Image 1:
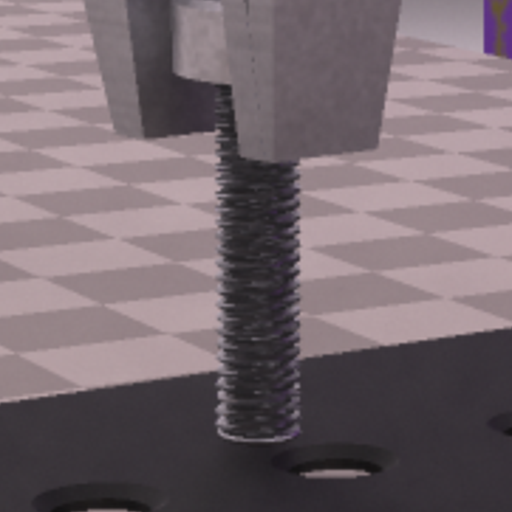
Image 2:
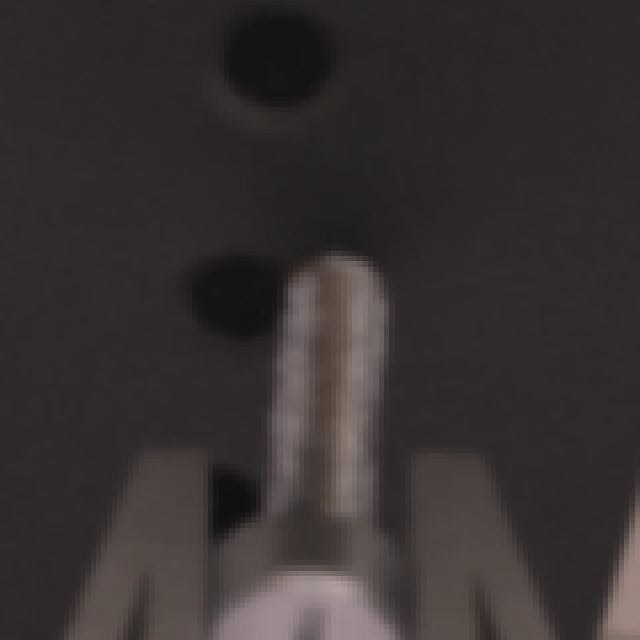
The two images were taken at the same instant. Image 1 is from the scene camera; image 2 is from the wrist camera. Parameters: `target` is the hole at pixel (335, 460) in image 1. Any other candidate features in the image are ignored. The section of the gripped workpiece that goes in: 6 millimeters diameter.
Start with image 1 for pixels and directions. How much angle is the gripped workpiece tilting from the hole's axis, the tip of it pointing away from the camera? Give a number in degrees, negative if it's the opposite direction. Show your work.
Tip at (258, 434)
10 mm back along its center line: (258, 296)
If it were straight, that would be at (255, 295)
The difference has a component of 0.9 px closer to the camera
At about 3.05 px/mm, that's 0.9 / 3.05 = 0.3 mm
Its rear end leans asin(0.3 / 10) = 2° that way, so its tip points farther from the camera
Answer: 2

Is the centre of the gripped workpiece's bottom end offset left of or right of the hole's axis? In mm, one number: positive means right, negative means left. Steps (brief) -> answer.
Tip at (258, 434), hole at (335, 460)
Gap along the axis ≈ 1.0 mm
Pushed straight in, it lands at (259, 448)
Its miss has a component of 76.1 px left
Scale that way ≈ 14.44 px/mm
Offset = 76.1 / 14.44 = 5.3 mm
Answer: -5.3

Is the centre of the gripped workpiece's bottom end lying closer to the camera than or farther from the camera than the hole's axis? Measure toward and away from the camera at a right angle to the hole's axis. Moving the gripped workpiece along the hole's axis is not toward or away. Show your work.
Image 1: tip at (258, 434), hole at (335, 460)
Image 2: tip at (336, 293), hole at (240, 307)
Let g be the gap along the axis, d the offset away from image 1's camera, and s the offset to the right in image 1
s ≈ -5.3 mm
In image 1 it looks 1.9 mm out along the axis: 0.96 g + 0.27 d = 1.9
In image 2 it looks 5.9 mm across the axis (right is positive): 0.84 d - 0.54 s = 5.9
Solving: g = 1.0 mm, d = 3.6 mm
Answer: Farther

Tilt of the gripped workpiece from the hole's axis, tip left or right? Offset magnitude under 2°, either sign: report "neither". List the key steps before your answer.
Tip at (258, 434)
10 mm back along its center line: (258, 296)
If it were straight, that would be at (255, 295)
The difference has a component of 3.3 px right
At about 14.57 px/mm, that's 3.3 / 14.57 = 0.2 mm
Its rear end leans asin(0.2 / 10) = 1° that way, so its tip points left
Answer: neither
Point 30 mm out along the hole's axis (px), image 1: (327, 28)
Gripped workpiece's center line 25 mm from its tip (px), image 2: (312, 576)
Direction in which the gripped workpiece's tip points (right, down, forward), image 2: [0.07, -0.69, 0.72]
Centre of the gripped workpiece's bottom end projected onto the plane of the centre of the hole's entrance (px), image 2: (337, 283)
